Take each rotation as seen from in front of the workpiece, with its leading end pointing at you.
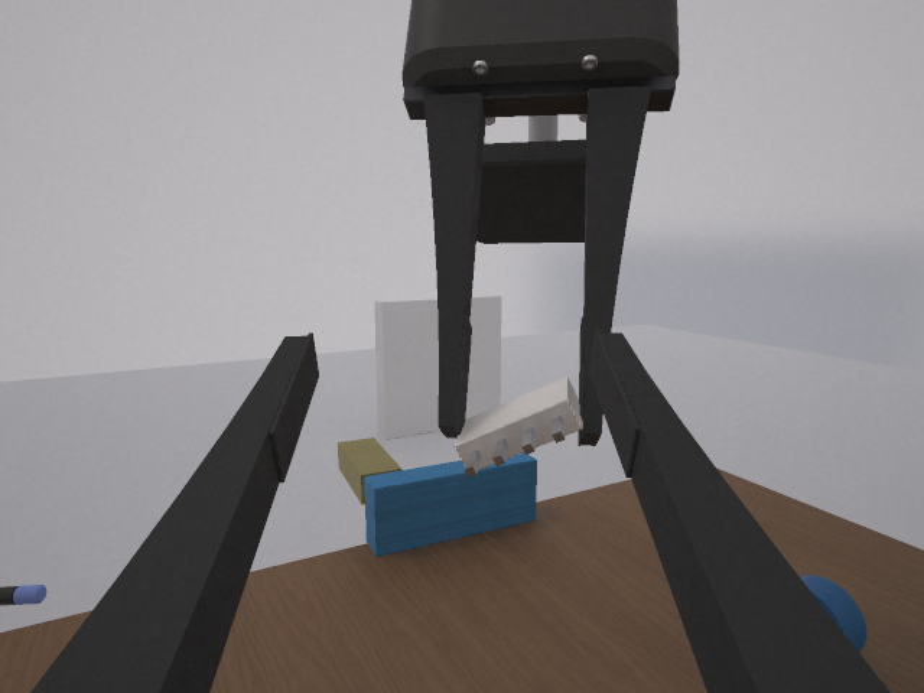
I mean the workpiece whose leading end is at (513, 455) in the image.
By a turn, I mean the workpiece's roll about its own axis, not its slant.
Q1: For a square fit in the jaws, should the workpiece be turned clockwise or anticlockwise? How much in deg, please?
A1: 26° clockwise

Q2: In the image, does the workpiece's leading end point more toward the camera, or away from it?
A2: toward

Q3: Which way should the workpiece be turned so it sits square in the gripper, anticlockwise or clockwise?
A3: clockwise
